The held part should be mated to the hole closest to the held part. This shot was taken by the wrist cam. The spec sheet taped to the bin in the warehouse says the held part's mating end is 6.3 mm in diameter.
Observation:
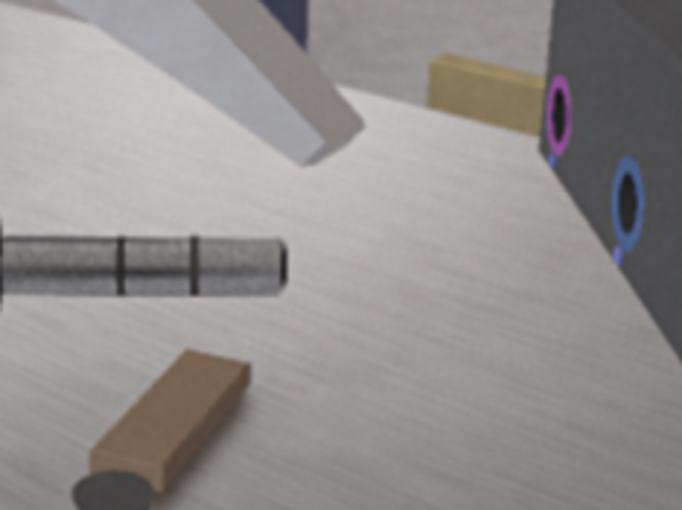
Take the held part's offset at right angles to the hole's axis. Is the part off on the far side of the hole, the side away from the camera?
Yes
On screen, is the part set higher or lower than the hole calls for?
lower
